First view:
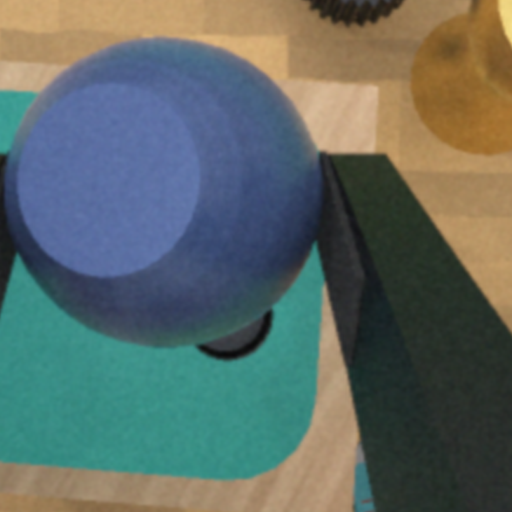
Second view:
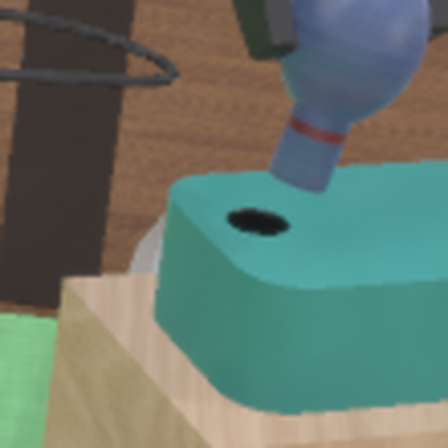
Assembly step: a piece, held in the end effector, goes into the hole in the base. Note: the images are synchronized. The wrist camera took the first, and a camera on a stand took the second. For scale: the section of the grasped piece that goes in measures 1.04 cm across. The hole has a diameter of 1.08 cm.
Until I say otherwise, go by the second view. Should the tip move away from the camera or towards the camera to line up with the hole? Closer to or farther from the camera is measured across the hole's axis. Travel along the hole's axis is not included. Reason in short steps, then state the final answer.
Tip at (296, 181), hole at (257, 221)
Gap along the axis ≈ 12.9 mm
Pushed straight in, it lands at (285, 251)
Its miss has a component of 24.7 px towards the camera
Scale that way ≈ 2.36 px/mm
Offset = 24.7 / 2.36 = 10.5 mm
=> Away

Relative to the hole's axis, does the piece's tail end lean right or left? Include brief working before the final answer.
Tip at (296, 181)
30 mm back along its center line: (359, 15)
If it were straight, that would be at (323, 14)
The difference has a component of 36.1 px right
At about 6.1 px/mm, that's 36.1 / 6.1 = 5.9 mm
Its tail end leans asin(5.9 / 30) = 11° that way, so its tip points left
=> Right

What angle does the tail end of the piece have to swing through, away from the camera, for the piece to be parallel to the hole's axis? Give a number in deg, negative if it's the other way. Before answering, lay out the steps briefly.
If it were straight, the piece would be seen about 67° from end-on
It's seen about 78° from end-on
Its tail end leans 78 - 67 = 11° away from the camera, so its tip points towards the camera
=> -11
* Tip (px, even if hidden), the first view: (240, 211)
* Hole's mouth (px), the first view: (227, 314)
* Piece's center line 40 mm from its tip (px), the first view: (108, 180)
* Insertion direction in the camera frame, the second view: [-0.11, 0.90, 0.41]
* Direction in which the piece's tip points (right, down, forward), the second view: [-0.32, 0.91, 0.26]
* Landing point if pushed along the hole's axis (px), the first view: (236, 220)
